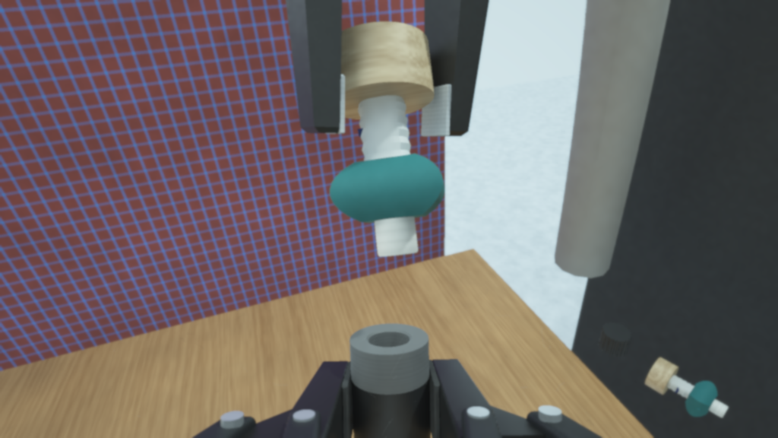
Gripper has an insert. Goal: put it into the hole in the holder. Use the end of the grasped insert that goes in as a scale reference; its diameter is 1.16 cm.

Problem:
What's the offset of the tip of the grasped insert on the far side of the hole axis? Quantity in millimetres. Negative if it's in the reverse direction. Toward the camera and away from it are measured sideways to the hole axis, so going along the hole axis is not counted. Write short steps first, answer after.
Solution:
Leading end at (398, 254), hole at (389, 337)
Gap along the axis ≈ 25.1 mm
Pushed straight in, it lands at (400, 338)
Its miss has a component of 1.3 px nearer to the camera
Scale that way ≈ 1.34 px/mm
Offset = 1.3 / 1.34 = 1.0 mm
=> -1.0
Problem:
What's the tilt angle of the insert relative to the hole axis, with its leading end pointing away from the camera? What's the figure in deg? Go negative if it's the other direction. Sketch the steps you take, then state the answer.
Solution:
If it were straight, the insert would be seen about 79° from end-on
It's seen about 88° from end-on
Its rear end leans 88 - 79 = 9° further from the camera, so its leading end points nearer to the camera
=> -9
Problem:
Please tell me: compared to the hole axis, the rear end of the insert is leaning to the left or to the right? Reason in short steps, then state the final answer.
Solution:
Leading end at (398, 254)
50 mm back along its center line: (379, 84)
If it were straight, that would be at (392, 74)
The difference has a component of 13.9 px to the left
At about 3.52 px/mm, that's 13.9 / 3.52 = 3.9 mm
Its rear end leans asin(3.9 / 50) = 4° that way, so its leading end points to the right
=> left
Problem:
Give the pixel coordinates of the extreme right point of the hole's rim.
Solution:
(409, 337)
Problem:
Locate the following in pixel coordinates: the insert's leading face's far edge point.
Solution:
(398, 253)
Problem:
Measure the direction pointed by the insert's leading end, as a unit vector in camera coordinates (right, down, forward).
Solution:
[0.11, 0.99, -0.05]
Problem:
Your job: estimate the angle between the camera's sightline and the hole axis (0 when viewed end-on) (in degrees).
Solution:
68°
